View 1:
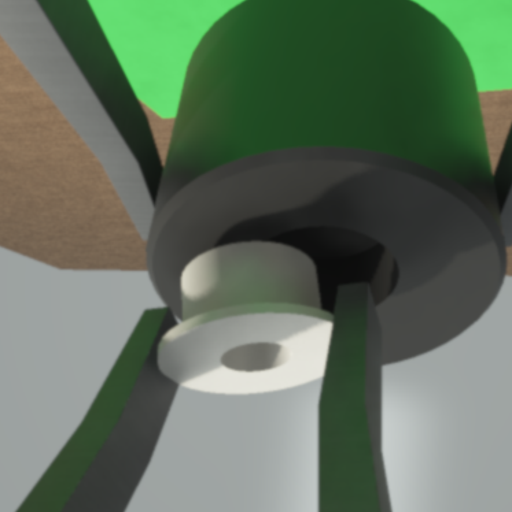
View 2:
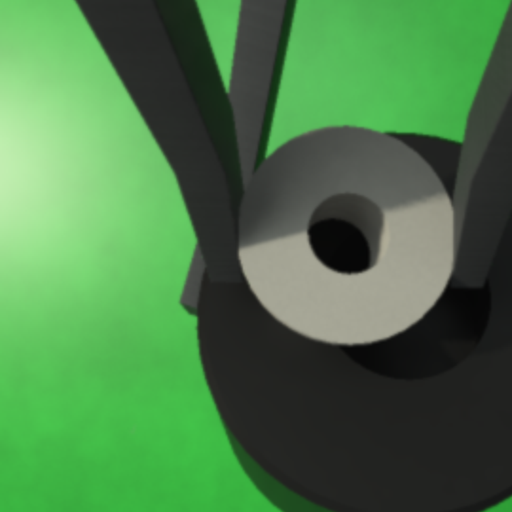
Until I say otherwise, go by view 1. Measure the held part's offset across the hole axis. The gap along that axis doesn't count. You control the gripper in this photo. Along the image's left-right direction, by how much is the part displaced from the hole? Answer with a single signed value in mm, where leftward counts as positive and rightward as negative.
+15.3 mm

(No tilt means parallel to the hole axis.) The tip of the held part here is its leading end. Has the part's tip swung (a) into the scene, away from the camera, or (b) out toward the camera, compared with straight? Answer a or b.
b

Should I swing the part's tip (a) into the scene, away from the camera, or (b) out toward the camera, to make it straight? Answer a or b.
a

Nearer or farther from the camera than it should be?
nearer

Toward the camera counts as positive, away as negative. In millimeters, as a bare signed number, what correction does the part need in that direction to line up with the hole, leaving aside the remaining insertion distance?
-1.1

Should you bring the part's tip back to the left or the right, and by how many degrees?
The right, 8.8°

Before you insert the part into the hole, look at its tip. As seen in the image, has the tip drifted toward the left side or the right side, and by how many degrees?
The left side, 8.8 degrees

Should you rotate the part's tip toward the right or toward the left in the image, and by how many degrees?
Toward the right, 8.8°
